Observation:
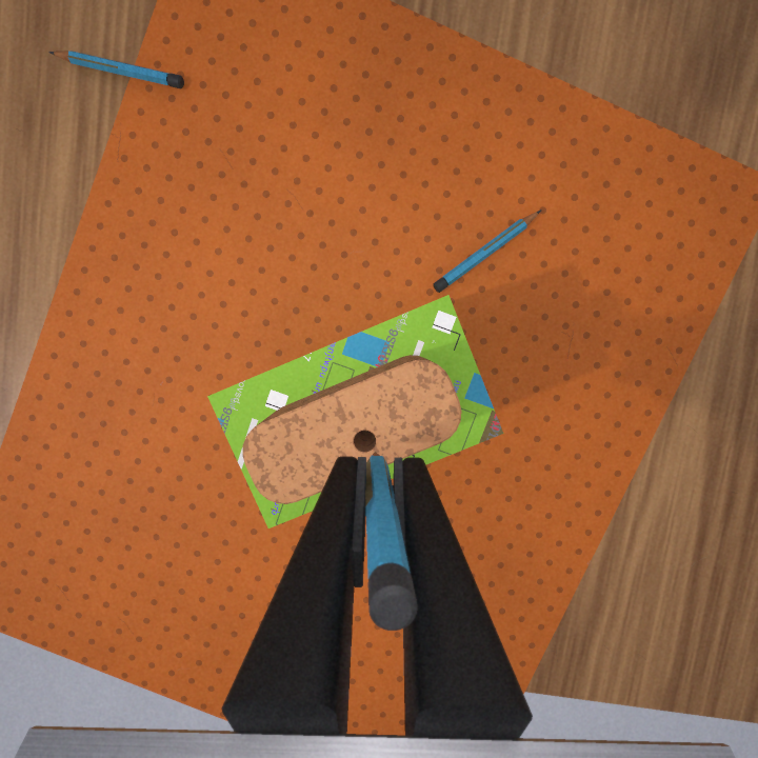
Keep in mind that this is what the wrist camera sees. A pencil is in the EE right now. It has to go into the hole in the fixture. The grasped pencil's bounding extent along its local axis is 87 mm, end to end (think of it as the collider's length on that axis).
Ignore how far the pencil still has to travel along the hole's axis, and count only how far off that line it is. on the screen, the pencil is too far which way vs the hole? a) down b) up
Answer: a
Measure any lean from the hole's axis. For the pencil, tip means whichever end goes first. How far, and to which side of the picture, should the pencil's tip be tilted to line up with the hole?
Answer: 2° to the right
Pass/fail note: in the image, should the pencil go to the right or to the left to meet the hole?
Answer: To the left
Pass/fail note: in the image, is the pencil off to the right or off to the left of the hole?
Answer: Off to the right
